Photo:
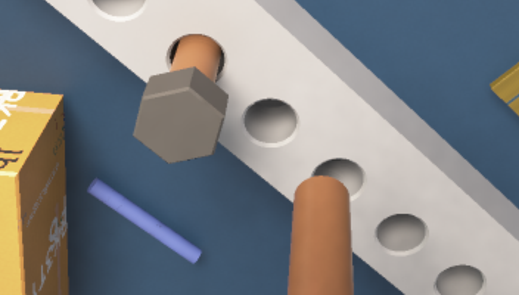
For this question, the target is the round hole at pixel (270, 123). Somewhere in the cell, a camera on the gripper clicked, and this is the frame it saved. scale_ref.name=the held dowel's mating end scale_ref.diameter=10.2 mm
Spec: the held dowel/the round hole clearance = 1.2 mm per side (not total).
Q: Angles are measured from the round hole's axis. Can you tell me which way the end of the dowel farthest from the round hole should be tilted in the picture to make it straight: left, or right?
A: Right
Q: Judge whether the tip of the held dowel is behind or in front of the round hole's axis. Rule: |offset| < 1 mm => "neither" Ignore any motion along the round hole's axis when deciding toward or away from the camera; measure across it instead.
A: In front
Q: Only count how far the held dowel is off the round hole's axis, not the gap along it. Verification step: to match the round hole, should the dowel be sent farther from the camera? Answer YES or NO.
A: YES
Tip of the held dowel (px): (321, 198)
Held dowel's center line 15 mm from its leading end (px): (321, 265)
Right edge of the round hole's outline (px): (296, 123)
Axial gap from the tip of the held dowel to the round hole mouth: 36 mm
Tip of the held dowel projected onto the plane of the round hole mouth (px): (317, 87)
